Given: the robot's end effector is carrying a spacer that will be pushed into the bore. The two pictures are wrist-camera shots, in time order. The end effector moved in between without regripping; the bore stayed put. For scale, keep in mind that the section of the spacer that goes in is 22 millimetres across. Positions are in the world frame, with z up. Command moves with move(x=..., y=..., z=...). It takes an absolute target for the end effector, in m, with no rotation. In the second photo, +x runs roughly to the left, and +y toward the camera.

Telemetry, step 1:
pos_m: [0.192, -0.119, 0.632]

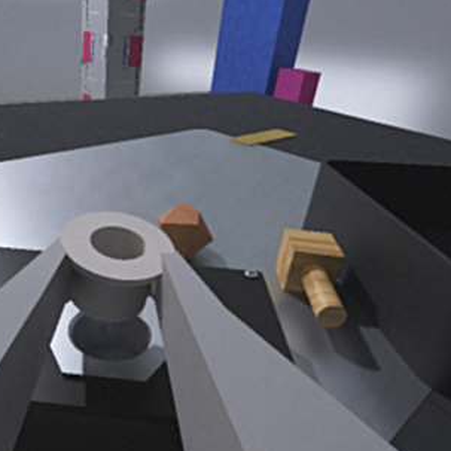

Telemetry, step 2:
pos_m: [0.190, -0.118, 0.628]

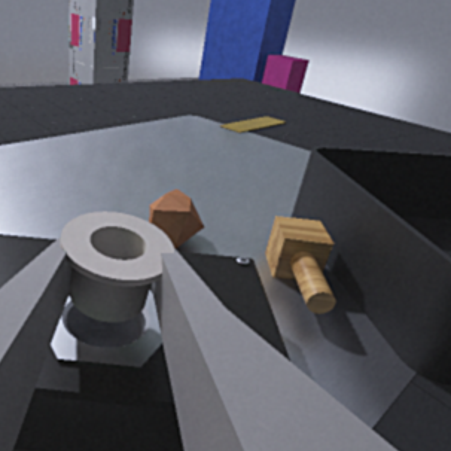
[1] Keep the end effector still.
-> move(x=0.190, y=-0.118, z=0.628)
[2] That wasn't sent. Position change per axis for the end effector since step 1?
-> [-0.002, 0.001, -0.004]
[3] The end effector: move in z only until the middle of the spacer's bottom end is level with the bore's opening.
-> move(x=0.190, y=-0.118, z=0.618)
